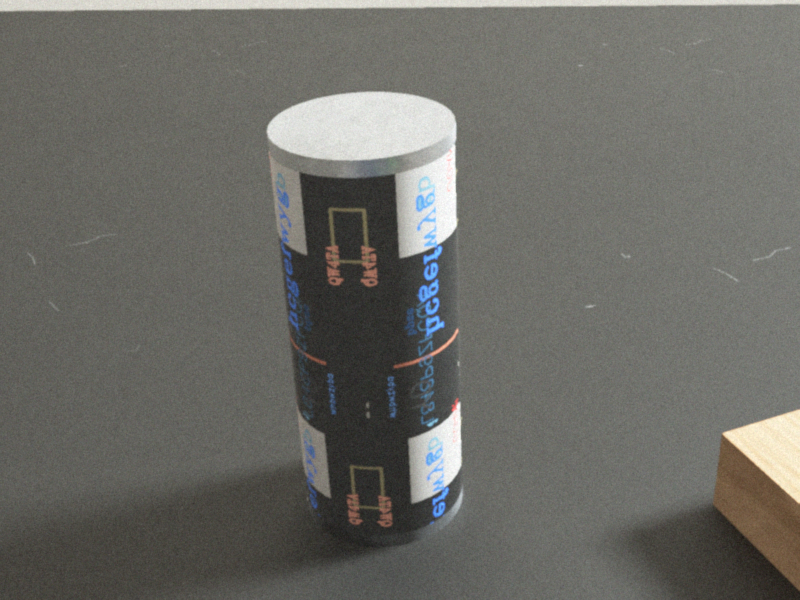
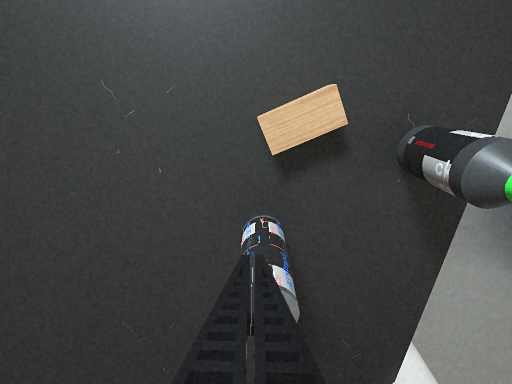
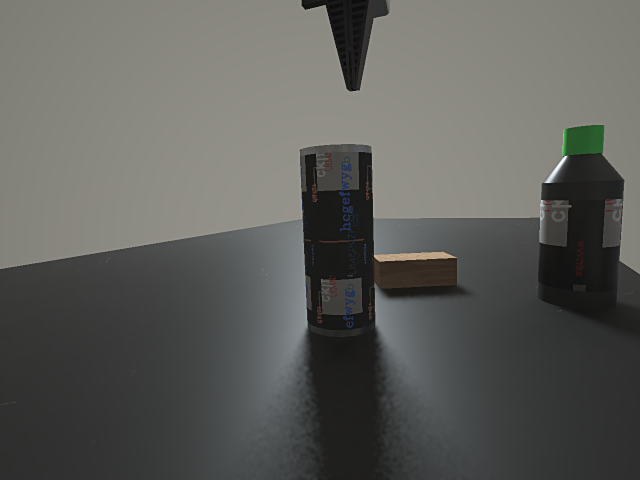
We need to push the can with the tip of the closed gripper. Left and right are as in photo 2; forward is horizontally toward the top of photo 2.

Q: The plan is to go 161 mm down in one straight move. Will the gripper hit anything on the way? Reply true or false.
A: false
